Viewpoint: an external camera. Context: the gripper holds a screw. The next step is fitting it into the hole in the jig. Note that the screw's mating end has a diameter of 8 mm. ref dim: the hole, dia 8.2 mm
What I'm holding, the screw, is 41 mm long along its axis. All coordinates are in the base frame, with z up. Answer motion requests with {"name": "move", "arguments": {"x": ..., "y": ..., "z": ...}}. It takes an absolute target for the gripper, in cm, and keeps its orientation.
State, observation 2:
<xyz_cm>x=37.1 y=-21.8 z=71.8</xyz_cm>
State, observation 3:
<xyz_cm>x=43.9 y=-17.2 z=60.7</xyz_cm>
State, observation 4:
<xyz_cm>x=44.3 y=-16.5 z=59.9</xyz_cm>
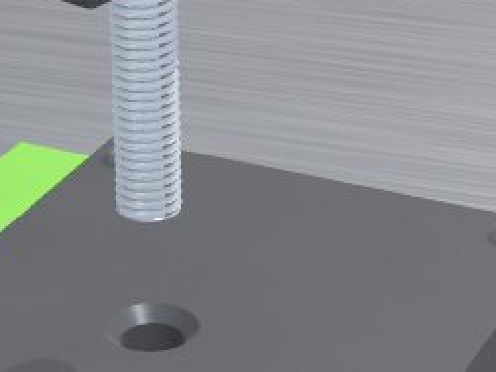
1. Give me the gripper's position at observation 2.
x=37.1 y=-21.8 z=71.8

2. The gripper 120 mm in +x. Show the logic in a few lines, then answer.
Now at x=44.3 y=-16.5 z=59.9
Move by x=12.0 y=0.0 z=0.0
x: 44.3 + 12.0 = 56.3
y: -16.5 + 0.0 = -16.5
z: 59.9 + 0.0 = 59.9
So: {"name": "move", "arguments": {"x": 56.3, "y": -16.5, "z": 59.9}}
